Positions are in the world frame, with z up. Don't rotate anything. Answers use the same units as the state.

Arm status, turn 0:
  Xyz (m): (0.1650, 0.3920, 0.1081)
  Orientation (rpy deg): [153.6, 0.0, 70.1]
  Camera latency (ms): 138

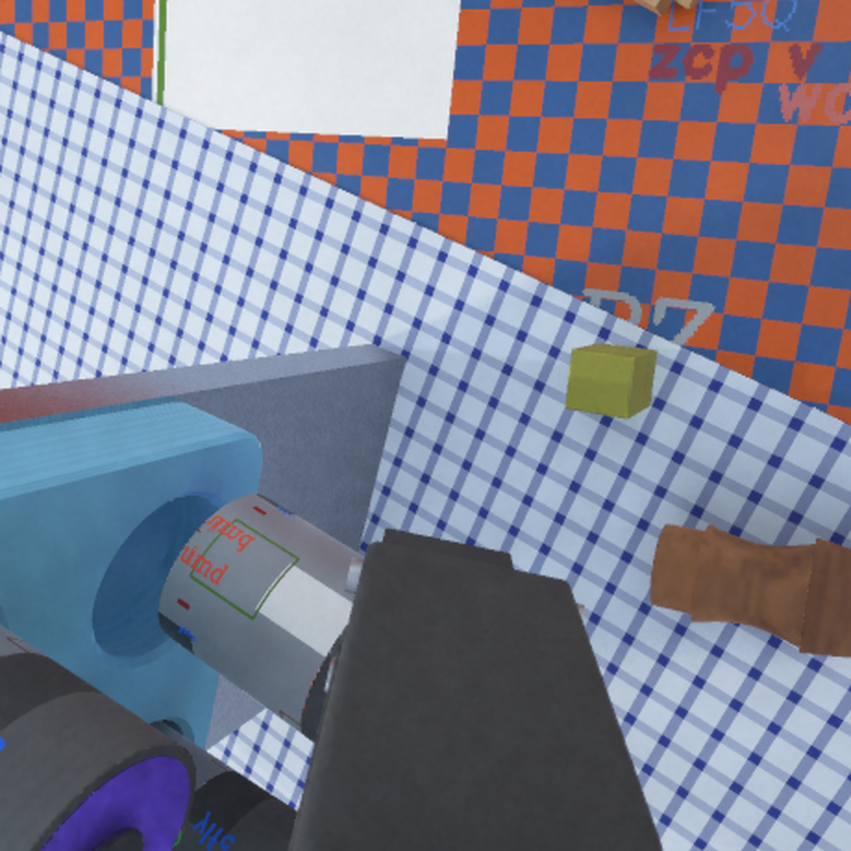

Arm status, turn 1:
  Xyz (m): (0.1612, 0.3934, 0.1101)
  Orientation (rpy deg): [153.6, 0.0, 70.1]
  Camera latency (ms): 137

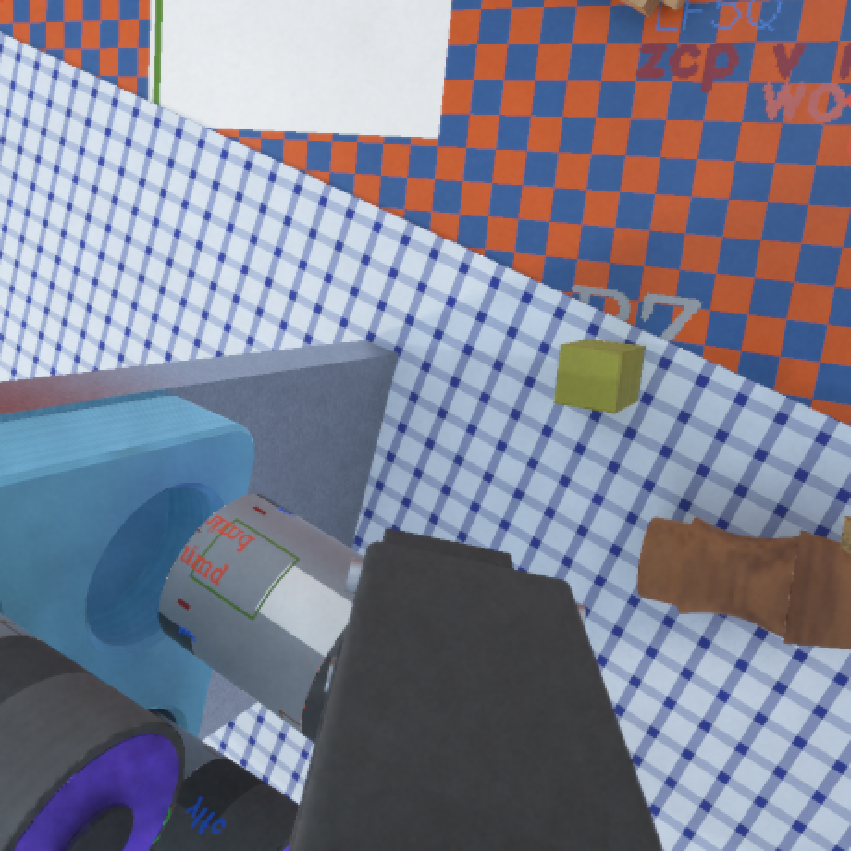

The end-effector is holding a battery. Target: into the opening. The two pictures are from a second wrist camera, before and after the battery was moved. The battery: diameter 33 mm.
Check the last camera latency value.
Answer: 137 ms

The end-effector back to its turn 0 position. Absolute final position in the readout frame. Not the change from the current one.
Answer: (0.1650, 0.3920, 0.1081)
